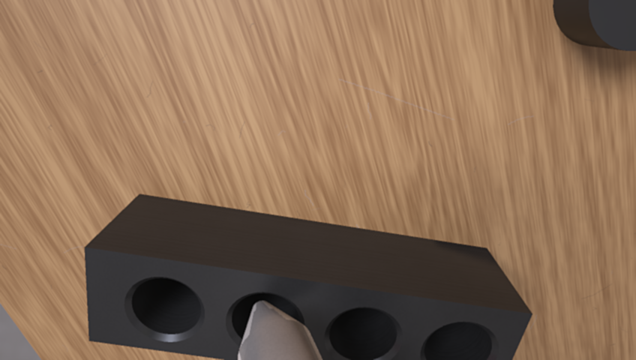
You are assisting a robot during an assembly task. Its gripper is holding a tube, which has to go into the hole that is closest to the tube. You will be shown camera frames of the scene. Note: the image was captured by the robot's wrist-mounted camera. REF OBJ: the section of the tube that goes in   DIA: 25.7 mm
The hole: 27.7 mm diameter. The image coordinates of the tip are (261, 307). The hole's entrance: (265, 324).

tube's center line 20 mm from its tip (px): (273, 344)
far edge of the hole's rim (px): (259, 351)
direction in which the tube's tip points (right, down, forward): [-0.34, -0.36, 0.87]
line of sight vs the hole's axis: 41.6°
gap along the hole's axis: 1 mm

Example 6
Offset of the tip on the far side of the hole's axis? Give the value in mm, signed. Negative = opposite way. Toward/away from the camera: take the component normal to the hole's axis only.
-9

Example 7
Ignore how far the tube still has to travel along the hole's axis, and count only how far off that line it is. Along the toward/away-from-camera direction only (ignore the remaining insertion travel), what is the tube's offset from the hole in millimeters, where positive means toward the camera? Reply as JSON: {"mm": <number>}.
{"mm": 9}

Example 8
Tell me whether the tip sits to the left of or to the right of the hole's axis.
left

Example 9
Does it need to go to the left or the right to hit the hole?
right

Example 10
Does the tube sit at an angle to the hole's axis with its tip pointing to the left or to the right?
left
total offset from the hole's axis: 9 mm
